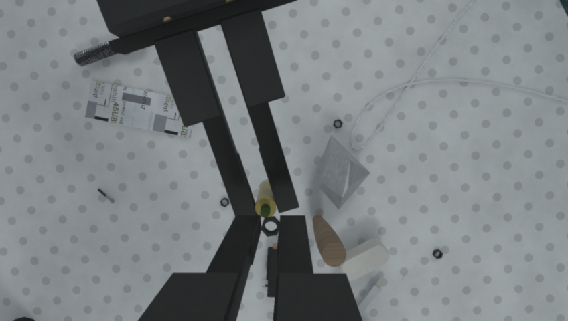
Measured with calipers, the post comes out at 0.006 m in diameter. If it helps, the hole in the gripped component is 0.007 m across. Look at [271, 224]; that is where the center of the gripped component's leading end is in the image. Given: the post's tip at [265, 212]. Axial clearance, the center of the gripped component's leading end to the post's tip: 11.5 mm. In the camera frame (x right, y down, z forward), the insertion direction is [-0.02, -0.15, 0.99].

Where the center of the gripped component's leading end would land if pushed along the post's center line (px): [271, 218]
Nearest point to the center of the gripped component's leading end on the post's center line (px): [264, 218]

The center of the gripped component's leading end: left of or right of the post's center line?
Right

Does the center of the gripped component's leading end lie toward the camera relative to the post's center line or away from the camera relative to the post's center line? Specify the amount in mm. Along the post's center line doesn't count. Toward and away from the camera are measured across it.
Away, 3 mm

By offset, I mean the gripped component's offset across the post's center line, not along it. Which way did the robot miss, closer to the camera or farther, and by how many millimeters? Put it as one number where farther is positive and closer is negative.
+3 mm
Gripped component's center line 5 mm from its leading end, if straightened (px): [270, 227]
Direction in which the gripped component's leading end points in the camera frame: [0.02, -0.15, 0.99]
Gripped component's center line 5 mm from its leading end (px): [270, 227]
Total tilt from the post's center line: 2°
